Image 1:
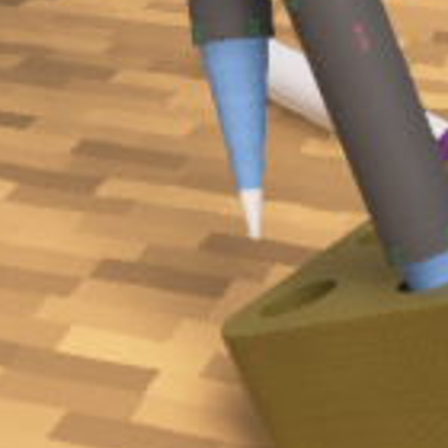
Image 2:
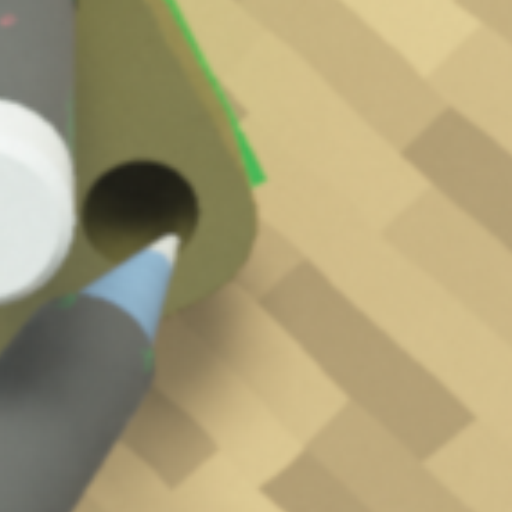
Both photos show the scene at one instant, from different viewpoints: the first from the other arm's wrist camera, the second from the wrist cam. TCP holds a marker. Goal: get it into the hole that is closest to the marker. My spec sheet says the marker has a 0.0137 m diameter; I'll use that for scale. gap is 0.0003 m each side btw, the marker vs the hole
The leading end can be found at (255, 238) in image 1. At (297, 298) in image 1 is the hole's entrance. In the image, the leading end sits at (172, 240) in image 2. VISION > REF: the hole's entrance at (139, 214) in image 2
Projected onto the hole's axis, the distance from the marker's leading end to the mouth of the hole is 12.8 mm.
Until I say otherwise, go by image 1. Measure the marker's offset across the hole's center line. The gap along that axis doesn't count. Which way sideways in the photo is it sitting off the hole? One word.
left

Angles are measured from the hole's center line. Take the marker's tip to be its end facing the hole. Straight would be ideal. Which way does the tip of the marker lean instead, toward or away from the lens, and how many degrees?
Toward the lens, 5.7°

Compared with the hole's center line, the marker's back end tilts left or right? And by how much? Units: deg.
Right, 16.6°

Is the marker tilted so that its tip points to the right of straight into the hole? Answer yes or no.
no

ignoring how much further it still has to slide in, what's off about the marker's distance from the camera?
it's too close
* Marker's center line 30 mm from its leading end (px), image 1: (235, 57)
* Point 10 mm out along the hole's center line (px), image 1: (275, 245)
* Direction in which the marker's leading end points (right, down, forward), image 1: [0.11, 0.99, 0.12]
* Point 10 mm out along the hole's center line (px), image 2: (143, 243)
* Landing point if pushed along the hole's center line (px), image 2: (166, 203)
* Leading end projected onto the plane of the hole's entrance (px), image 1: (284, 307)

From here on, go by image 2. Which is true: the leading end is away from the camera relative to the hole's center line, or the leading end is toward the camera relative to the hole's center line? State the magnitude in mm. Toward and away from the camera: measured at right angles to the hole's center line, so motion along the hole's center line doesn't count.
Toward, 0.9 mm

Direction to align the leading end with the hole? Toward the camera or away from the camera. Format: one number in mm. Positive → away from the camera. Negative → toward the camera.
0.9
